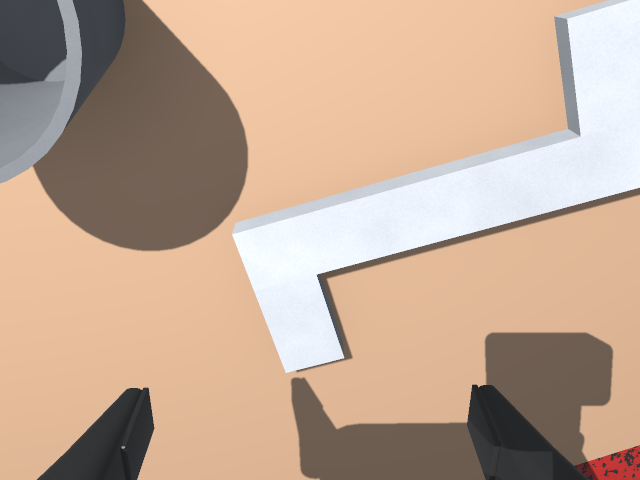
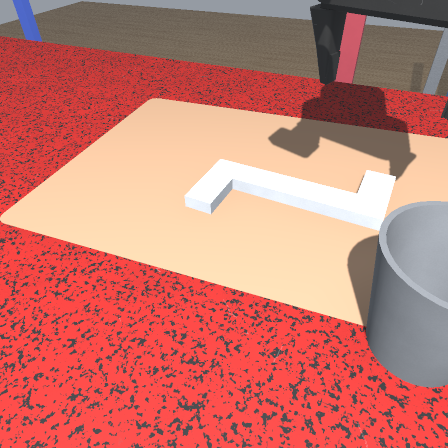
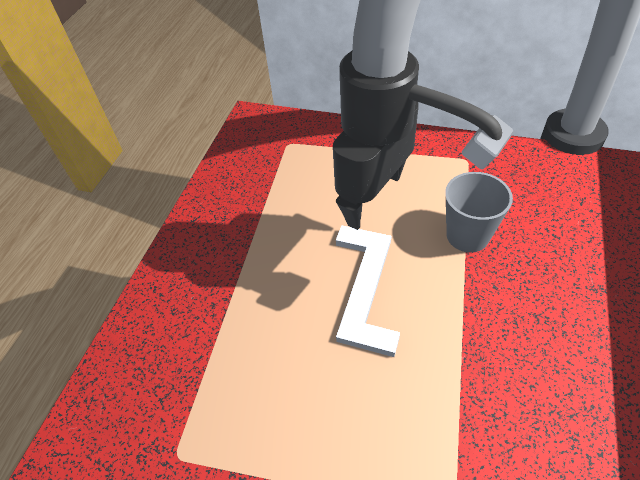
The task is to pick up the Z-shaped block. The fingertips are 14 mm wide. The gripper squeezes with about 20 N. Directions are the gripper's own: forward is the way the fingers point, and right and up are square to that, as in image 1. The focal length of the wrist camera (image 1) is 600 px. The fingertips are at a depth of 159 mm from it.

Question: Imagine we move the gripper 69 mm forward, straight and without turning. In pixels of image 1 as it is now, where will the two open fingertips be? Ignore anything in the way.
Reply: (196, 283) and (423, 281)

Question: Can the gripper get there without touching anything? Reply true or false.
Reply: true

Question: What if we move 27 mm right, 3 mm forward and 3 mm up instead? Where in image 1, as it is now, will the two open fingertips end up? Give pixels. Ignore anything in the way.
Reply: (254, 389) and (566, 386)

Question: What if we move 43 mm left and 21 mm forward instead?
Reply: (22, 360) and (306, 358)

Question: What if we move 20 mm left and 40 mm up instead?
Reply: (45, 273) and (402, 271)
